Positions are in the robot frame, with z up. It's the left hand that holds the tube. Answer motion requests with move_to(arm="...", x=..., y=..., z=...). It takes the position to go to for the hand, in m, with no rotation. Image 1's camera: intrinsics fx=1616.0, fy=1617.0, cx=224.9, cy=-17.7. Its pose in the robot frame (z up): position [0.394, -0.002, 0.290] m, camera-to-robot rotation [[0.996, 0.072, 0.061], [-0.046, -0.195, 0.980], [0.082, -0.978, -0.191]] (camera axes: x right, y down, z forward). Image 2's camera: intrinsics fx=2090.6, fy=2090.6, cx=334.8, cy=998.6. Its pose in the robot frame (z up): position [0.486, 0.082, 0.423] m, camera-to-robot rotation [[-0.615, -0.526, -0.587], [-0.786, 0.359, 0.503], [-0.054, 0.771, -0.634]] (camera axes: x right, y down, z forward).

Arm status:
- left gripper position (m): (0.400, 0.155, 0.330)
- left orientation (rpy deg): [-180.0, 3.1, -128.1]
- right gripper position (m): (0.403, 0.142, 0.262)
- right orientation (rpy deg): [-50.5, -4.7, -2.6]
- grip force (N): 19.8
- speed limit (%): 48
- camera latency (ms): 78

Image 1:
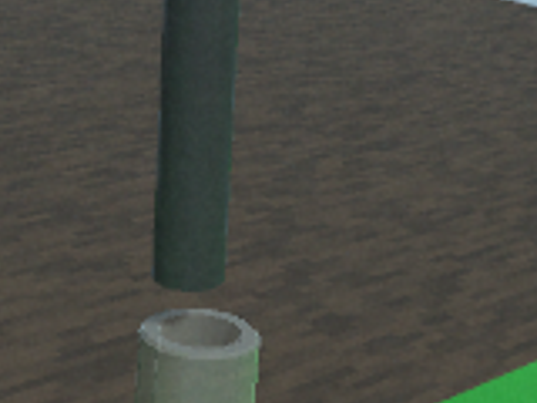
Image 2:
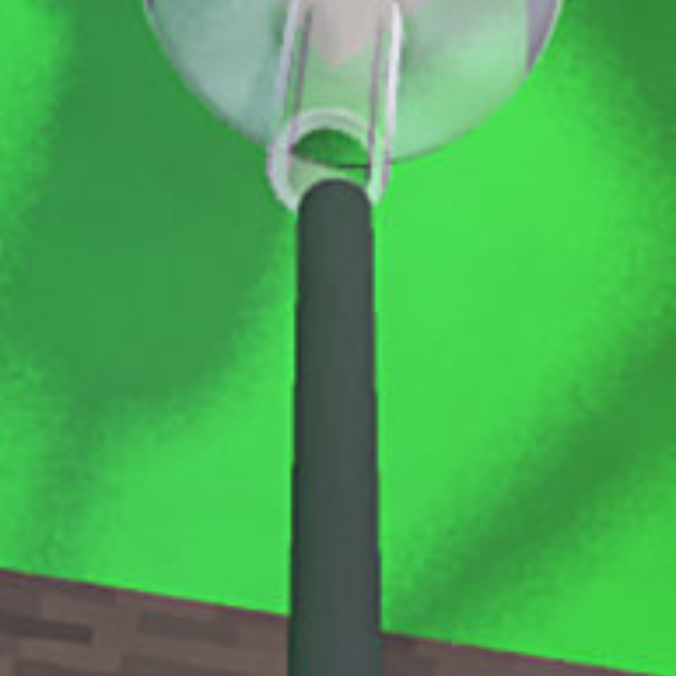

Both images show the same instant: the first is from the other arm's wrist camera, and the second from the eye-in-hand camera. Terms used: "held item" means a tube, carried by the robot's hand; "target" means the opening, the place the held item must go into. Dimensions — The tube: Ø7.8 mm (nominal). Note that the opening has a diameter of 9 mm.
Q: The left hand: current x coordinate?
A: 0.400
